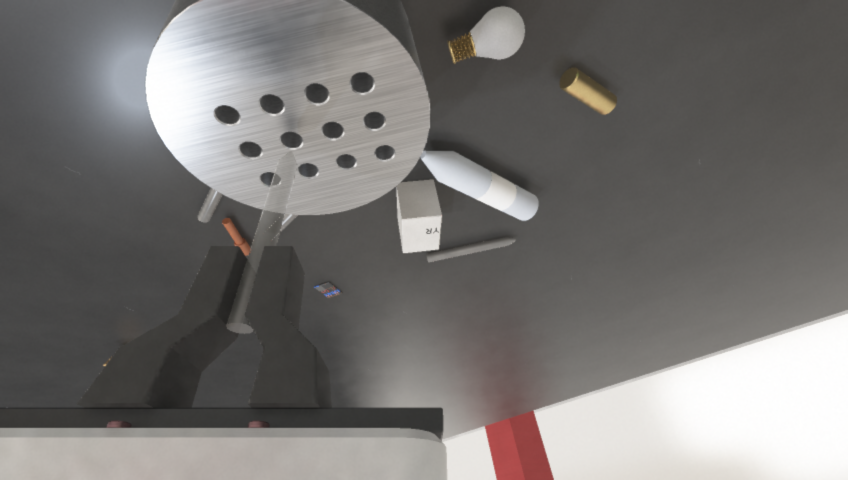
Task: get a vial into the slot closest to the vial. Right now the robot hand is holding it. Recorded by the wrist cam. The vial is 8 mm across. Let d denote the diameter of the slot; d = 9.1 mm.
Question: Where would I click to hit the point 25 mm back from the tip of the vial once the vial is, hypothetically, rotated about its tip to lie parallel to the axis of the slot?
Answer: (288, 195)

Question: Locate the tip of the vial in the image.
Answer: (291, 153)

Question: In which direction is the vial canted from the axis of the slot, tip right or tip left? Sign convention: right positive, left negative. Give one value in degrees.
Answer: 8

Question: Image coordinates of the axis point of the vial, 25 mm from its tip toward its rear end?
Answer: (278, 195)

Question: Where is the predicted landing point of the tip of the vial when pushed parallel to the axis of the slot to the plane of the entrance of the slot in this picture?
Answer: (291, 142)

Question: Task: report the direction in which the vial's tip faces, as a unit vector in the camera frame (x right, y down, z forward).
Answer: [0.00, -0.80, 0.60]

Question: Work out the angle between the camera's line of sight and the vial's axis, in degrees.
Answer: 44

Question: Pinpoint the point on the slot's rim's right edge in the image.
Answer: (302, 142)

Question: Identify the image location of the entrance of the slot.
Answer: (291, 140)
